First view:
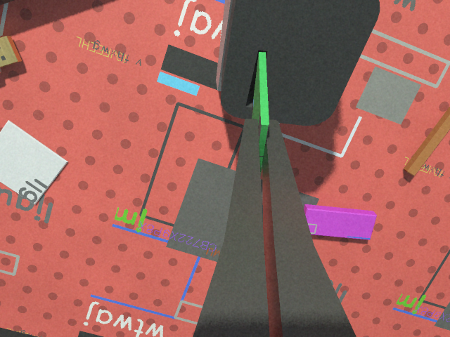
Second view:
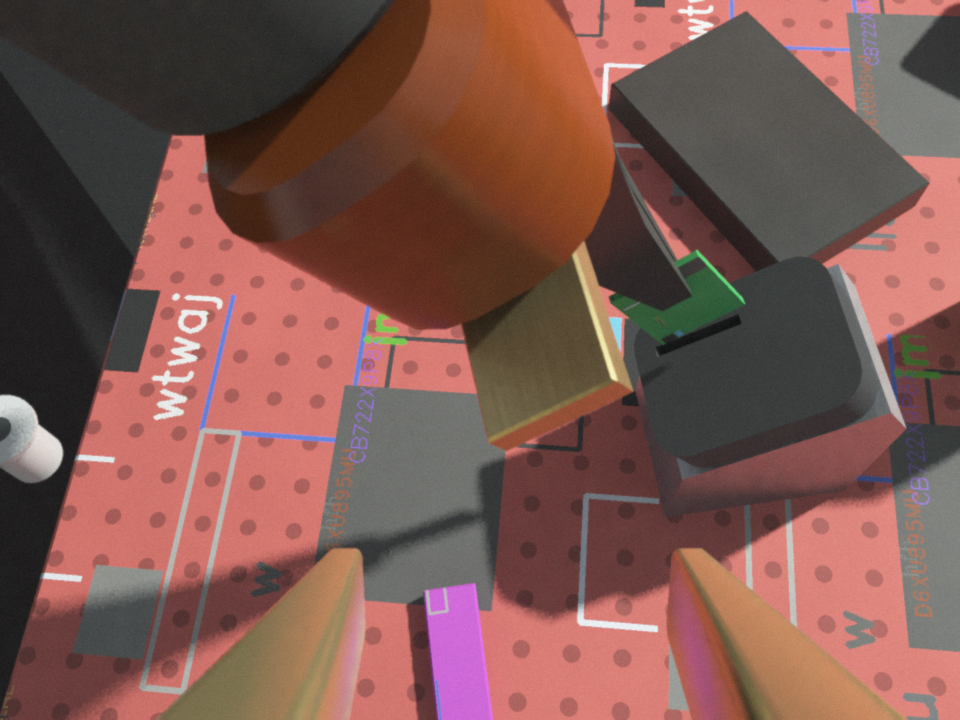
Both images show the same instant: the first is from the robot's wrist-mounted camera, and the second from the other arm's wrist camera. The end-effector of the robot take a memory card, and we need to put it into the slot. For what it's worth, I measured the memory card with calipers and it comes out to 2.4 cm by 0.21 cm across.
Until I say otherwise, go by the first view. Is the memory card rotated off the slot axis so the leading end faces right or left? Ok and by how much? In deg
Right, 0.3°
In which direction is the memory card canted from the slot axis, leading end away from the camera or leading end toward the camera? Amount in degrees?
Away, 1.3°
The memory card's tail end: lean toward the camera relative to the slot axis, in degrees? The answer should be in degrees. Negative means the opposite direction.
1.3
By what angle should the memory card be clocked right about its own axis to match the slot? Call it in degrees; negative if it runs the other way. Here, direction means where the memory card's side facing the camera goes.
5.3
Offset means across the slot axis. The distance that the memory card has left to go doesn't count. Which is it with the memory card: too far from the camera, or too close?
Too close to the camera, 4.3 mm.
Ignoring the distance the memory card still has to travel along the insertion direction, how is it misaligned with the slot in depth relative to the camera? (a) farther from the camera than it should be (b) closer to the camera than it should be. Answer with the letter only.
b
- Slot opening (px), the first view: x=255, y=81
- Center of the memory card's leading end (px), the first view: x=258, y=83
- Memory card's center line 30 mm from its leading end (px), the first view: x=260, y=150
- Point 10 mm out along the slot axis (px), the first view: x=256, y=100
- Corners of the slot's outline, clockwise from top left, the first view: x=258, y=50, x=267, y=51, x=253, y=107, x=245, y=106
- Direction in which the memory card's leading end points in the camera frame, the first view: [0.04, -0.76, 0.65]
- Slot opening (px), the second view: x=697, y=335
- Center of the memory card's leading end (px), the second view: x=702, y=322
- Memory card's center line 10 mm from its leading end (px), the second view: x=687, y=308
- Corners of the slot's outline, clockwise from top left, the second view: x=654, y=347, x=738, y=313, x=741, y=323, x=657, y=357
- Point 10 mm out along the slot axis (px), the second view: x=682, y=324
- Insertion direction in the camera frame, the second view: [0.57, 0.29, 0.77]
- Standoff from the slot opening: 6.5 mm
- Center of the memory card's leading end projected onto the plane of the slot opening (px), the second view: x=711, y=329
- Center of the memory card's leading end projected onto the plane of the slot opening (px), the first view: x=257, y=70
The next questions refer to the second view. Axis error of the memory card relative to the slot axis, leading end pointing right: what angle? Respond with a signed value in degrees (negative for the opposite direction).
-1.1
